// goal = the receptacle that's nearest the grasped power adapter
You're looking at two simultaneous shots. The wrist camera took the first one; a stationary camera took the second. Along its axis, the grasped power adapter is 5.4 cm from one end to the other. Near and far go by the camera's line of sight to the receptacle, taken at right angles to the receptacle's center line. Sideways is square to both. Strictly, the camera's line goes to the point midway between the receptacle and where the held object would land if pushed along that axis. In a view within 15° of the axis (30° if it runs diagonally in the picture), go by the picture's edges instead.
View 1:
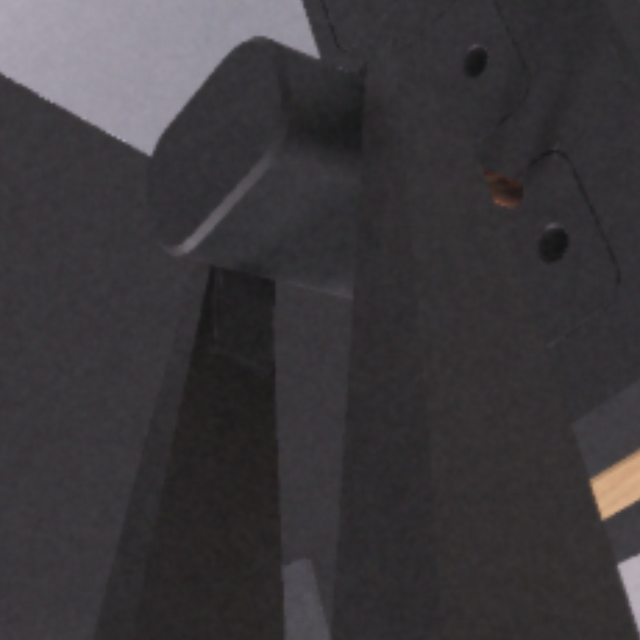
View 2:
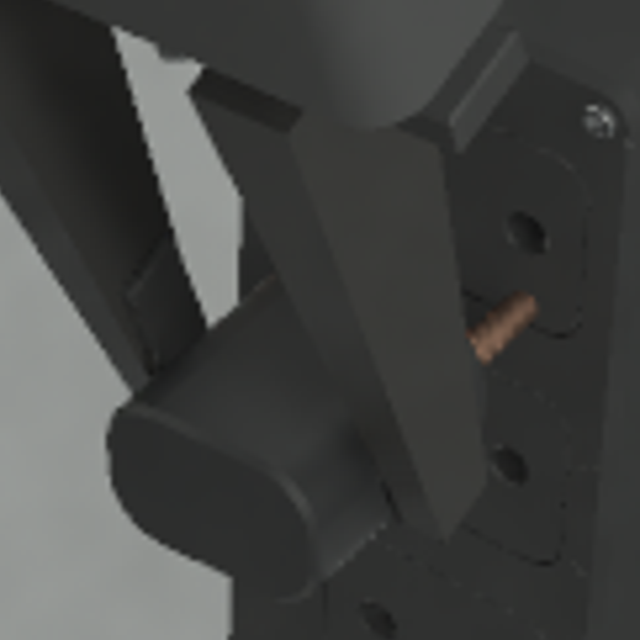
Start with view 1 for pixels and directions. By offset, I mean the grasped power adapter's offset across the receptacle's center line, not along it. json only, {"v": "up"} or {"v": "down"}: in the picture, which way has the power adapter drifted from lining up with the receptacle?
{"v": "up"}
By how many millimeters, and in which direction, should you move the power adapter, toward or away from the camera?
8.5 mm toward the camera
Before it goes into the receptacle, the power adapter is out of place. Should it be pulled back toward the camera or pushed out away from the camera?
Pulled back
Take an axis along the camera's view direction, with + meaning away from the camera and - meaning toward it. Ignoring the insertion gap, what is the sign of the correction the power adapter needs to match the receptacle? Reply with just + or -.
-
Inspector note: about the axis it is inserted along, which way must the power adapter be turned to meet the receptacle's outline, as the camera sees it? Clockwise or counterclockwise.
clockwise
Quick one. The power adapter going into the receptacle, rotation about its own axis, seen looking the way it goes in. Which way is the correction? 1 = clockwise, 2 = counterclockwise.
1
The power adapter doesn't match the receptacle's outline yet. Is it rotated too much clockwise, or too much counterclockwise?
It's rotated too much counterclockwise.
